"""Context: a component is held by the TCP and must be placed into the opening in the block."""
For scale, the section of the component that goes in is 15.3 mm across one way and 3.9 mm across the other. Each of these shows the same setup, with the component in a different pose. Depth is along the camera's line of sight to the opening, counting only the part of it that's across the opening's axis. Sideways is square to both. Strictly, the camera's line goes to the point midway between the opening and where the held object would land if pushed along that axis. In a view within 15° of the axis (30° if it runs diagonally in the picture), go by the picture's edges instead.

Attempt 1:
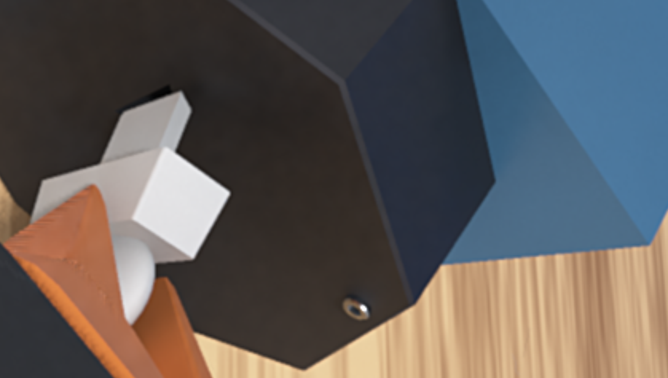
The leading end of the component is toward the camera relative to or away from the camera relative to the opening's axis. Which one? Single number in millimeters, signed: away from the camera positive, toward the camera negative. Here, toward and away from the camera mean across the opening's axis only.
-6.9

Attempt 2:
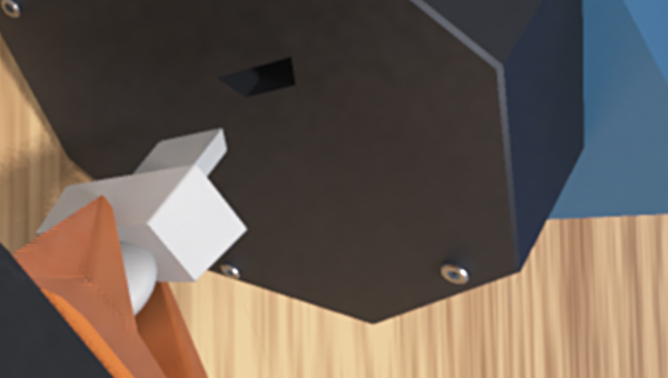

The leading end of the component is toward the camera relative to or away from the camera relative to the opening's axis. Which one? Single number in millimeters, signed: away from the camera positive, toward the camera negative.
2.5

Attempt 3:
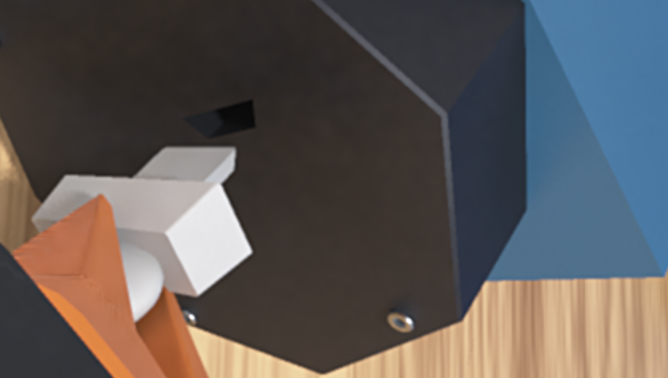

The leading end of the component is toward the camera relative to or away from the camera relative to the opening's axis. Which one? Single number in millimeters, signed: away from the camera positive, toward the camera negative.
-3.7

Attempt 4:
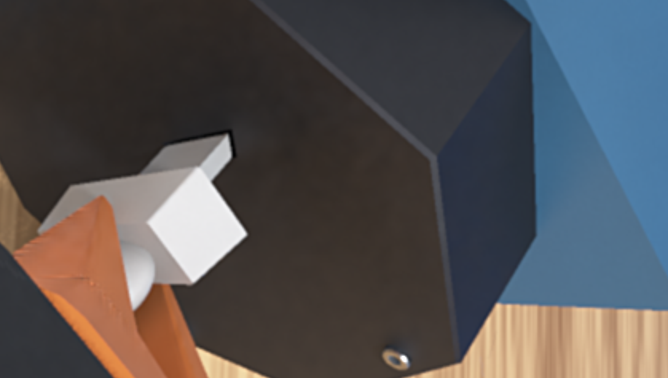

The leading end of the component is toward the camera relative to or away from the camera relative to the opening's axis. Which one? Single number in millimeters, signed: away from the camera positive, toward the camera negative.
0.0

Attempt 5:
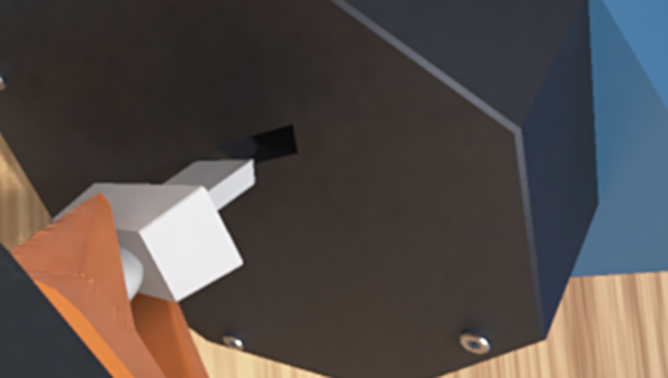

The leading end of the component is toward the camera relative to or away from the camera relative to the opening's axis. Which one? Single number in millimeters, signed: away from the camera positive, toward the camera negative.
2.5

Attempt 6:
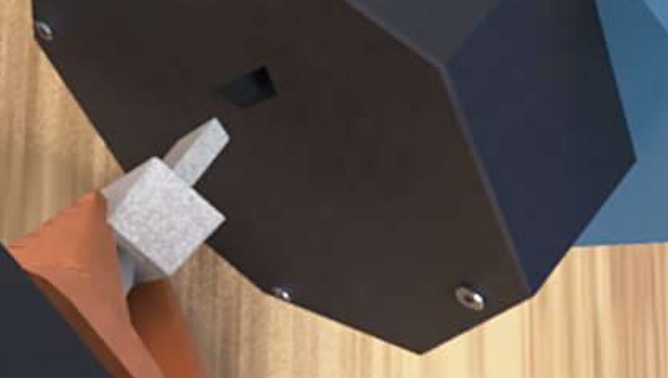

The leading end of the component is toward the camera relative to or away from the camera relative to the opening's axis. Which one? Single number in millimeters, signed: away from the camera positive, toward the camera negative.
-2.1

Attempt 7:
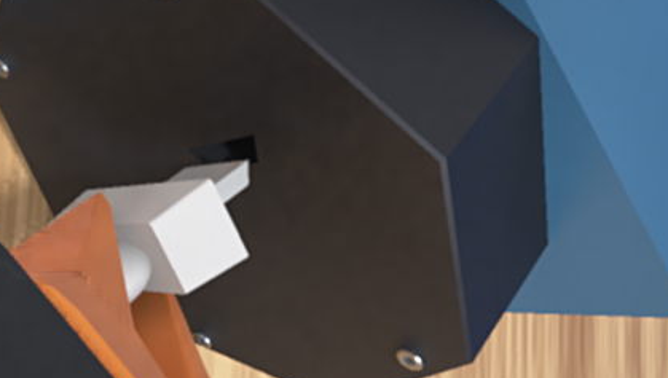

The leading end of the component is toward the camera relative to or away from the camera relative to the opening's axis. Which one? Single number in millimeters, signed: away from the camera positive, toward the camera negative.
-4.6
